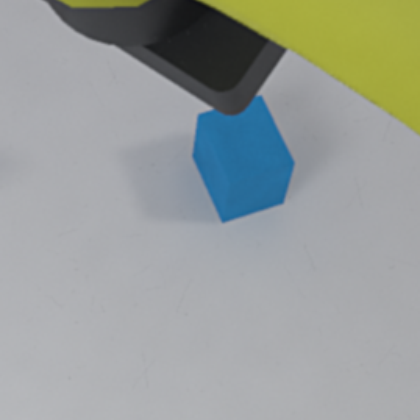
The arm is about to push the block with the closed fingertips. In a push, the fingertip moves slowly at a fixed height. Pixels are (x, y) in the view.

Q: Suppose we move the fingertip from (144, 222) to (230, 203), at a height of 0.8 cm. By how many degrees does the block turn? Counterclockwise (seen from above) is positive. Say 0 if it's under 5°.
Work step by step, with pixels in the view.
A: In the view, it goes mostly right.
The center of mass is at (241, 159). Projected to the push's height, it's at (239, 172).
The push's line passes below the center of mass.
Pushing right, below the center of mass, turns it counterclockwise.
Answer: 17
